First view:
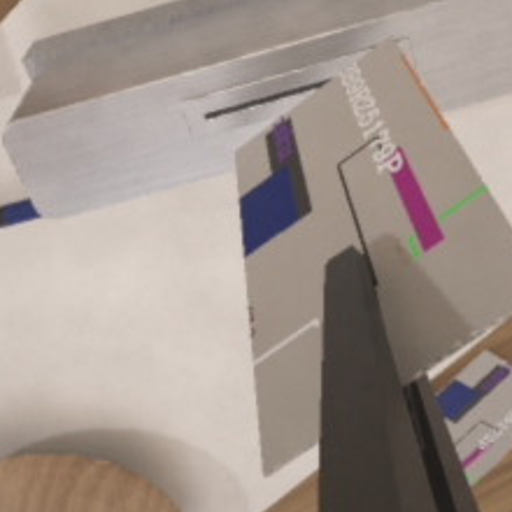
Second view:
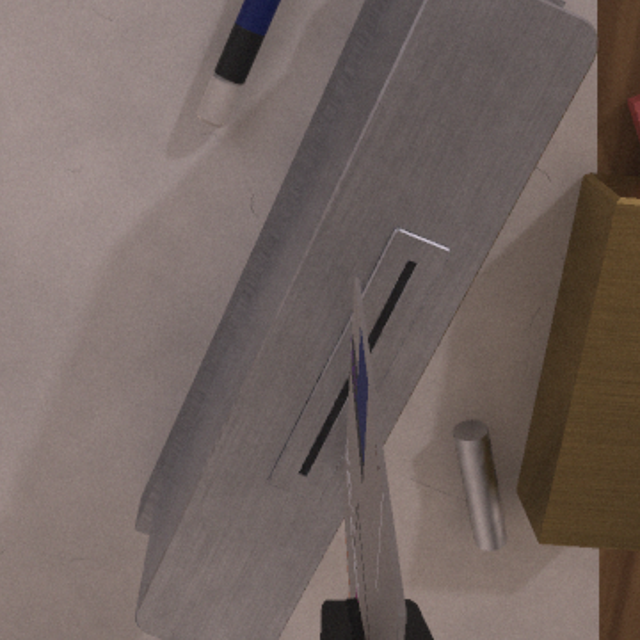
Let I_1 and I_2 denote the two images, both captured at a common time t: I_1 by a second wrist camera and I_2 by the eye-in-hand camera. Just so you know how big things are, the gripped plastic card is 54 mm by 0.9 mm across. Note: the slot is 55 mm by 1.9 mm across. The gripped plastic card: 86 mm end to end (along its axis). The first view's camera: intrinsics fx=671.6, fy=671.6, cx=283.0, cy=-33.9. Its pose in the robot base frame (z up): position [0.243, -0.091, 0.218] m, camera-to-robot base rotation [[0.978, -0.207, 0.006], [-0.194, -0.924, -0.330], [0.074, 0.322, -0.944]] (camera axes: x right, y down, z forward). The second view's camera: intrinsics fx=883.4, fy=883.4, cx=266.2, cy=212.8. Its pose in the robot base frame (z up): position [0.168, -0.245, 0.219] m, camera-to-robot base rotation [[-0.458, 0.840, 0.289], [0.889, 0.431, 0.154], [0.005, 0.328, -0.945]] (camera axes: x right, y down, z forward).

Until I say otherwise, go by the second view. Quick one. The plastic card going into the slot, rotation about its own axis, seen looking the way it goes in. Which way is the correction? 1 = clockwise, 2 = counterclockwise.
1
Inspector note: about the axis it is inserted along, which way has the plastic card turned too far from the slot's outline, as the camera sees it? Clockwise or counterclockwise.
counterclockwise
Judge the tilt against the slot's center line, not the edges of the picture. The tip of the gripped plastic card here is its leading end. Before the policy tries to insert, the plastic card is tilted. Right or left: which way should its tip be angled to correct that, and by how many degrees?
Left, 3 degrees
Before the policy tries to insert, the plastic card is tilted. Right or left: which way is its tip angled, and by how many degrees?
Right, 3 degrees
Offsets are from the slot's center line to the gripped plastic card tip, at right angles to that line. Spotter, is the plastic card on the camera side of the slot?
No
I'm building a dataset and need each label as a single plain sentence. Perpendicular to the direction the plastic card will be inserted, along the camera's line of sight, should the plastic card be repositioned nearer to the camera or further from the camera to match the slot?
It should be repositioned nearer to the camera.
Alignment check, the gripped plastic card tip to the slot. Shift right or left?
Right
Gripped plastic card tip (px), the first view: [312, 94]
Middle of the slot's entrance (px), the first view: [300, 90]
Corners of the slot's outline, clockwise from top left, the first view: [205, 114], [393, 61], [395, 67], [207, 120]
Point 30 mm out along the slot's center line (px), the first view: [312, 154]
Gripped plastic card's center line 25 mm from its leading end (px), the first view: [329, 149]
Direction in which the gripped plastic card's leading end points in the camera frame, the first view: [-0.12, -0.34, 0.93]
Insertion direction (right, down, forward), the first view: [-0.07, -0.32, 0.94]
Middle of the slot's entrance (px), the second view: [355, 373]
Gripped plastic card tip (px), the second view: [350, 394]
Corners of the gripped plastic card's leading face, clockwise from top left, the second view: [354, 282], [358, 283], [347, 496], [343, 495]
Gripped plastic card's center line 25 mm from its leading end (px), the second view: [357, 469]
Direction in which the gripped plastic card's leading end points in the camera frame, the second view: [0.04, -0.35, 0.94]
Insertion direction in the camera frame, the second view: [0.00, -0.33, 0.94]
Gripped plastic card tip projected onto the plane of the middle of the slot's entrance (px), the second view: [349, 385]
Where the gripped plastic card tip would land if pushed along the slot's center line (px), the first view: [310, 87]
